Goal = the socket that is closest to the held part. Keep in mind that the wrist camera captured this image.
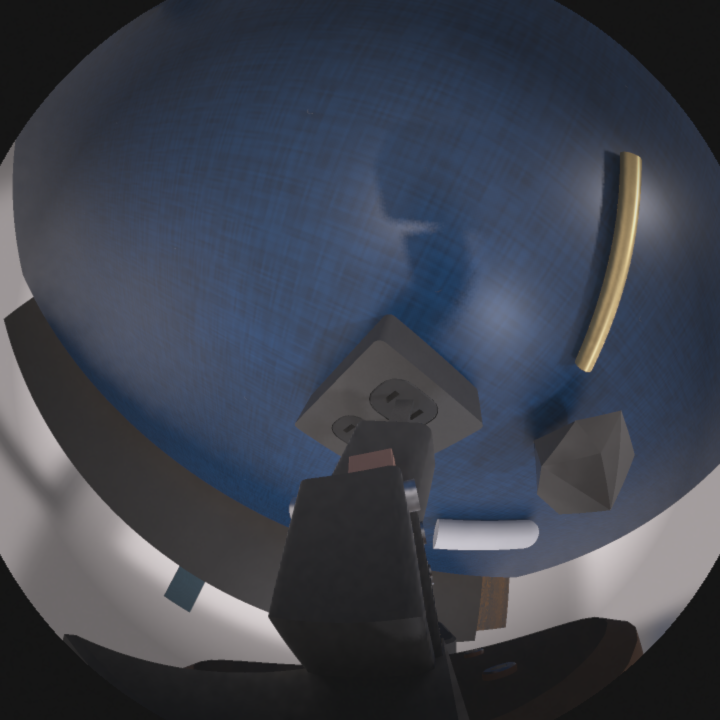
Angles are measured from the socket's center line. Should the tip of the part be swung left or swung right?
It should be swung left.
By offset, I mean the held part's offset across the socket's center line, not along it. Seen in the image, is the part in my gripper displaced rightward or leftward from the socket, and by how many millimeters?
Rightward, 2 mm
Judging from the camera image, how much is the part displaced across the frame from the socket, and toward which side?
2 mm toward the right
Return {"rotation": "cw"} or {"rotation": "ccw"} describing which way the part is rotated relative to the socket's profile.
{"rotation": "cw"}
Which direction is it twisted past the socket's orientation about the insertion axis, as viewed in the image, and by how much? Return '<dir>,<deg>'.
clockwise,38
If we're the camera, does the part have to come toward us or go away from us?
away from us
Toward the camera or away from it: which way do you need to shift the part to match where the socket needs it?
Away
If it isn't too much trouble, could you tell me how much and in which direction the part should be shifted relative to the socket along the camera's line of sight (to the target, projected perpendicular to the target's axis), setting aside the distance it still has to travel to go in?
1 mm away from the camera
